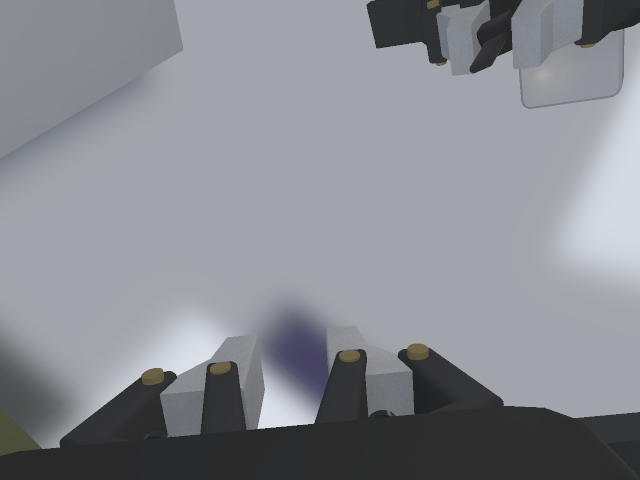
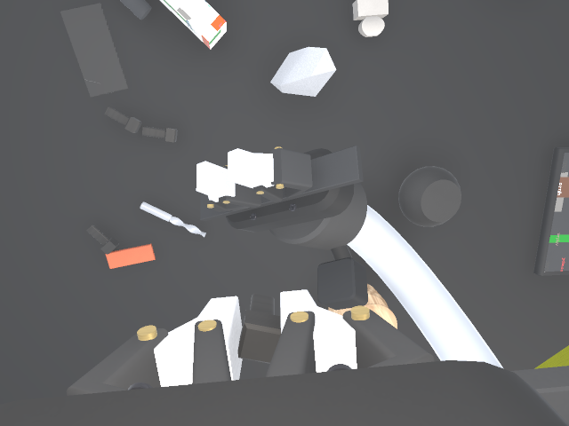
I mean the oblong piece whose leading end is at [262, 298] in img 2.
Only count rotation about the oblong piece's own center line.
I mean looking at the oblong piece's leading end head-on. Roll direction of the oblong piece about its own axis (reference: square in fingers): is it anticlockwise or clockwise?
Anticlockwise
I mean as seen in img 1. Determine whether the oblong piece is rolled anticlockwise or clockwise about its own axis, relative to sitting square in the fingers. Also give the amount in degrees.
Anticlockwise, 18.4°
